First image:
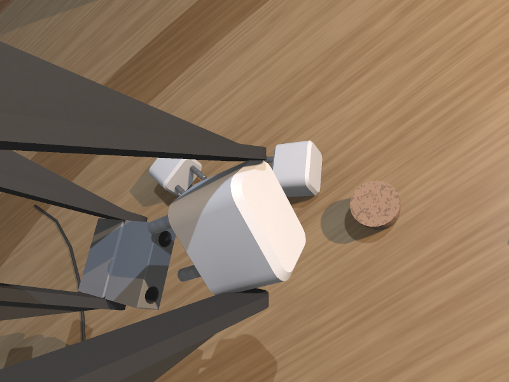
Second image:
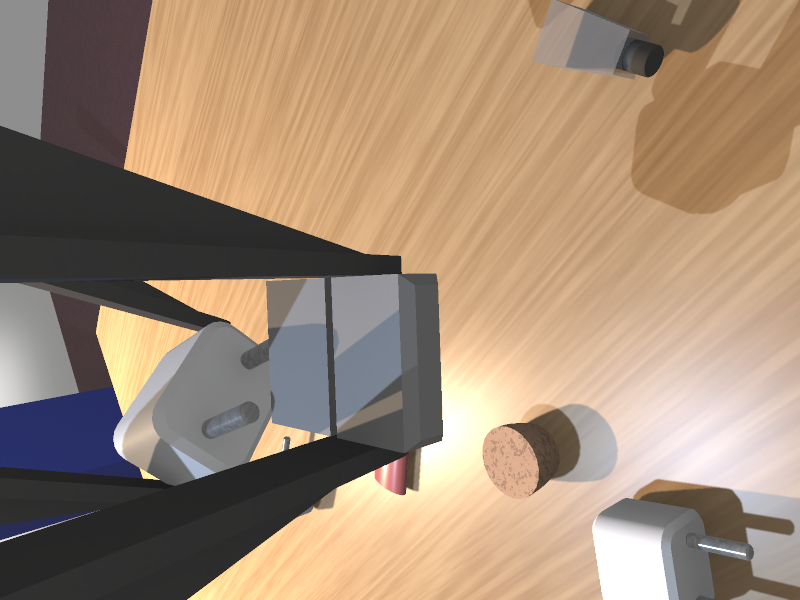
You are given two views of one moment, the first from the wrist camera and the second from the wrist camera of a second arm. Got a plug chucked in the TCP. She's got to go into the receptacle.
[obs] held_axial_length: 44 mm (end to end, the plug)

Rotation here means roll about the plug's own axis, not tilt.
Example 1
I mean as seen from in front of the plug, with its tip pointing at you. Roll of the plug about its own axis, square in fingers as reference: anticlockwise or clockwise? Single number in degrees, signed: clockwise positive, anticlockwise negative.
+23
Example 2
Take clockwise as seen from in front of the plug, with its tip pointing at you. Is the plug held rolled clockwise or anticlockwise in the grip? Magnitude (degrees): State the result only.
clockwise, 23°
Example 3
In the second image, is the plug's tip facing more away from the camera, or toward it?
toward
